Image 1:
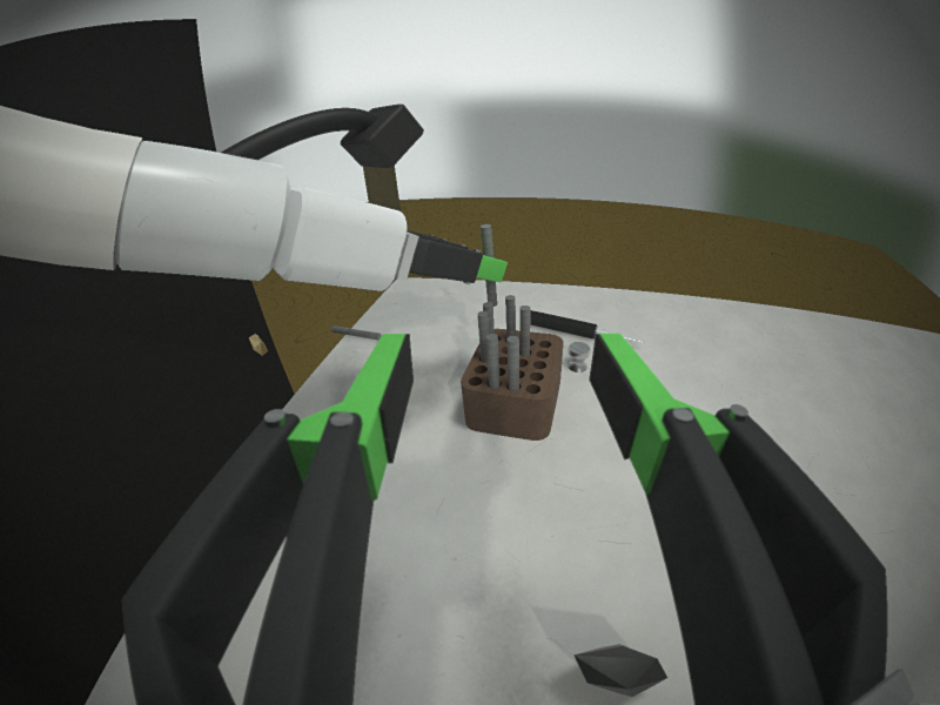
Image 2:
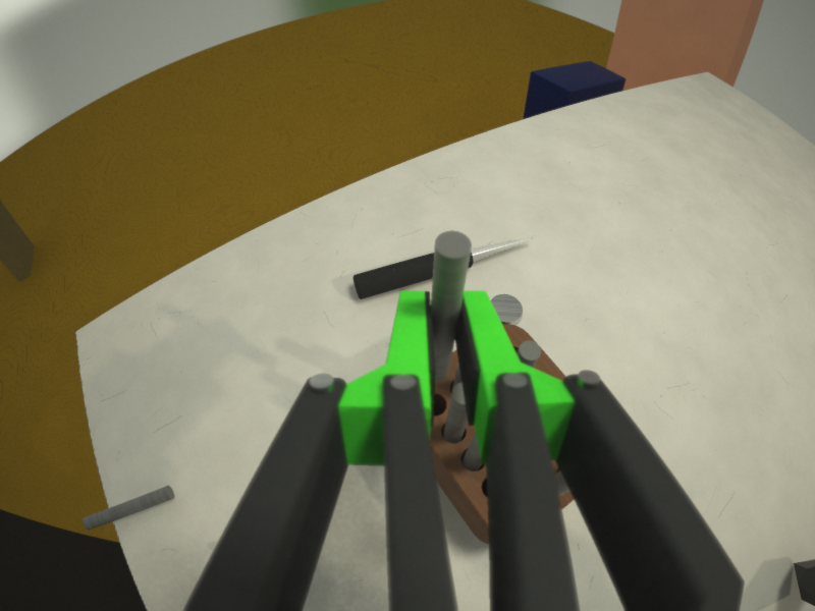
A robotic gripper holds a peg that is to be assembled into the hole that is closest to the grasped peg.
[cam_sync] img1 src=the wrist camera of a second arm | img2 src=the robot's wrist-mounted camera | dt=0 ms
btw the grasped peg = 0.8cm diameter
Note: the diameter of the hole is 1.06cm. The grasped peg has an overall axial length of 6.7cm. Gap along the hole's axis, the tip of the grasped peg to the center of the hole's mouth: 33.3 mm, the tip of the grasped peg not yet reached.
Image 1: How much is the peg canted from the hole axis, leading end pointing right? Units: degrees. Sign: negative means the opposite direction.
2
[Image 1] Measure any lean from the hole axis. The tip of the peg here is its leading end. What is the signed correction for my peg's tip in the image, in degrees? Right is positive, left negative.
-2°
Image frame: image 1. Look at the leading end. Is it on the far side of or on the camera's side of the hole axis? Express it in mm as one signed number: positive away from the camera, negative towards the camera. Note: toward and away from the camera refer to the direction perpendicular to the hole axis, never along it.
0
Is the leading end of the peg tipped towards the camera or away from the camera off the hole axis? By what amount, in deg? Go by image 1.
2° away
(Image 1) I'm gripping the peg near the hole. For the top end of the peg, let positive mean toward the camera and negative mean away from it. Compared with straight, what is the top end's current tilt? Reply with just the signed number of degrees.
2
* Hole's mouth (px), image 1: (494, 338)
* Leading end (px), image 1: (492, 304)
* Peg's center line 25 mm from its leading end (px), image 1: (490, 276)
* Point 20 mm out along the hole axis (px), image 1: (493, 318)
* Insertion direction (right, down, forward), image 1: [0.08, 0.82, 0.56]
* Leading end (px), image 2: (437, 370)
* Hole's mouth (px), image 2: (434, 404)
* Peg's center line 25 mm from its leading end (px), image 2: (441, 337)
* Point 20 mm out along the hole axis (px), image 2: (436, 385)
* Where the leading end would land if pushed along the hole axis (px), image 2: (433, 404)
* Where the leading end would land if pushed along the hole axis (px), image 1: (494, 338)
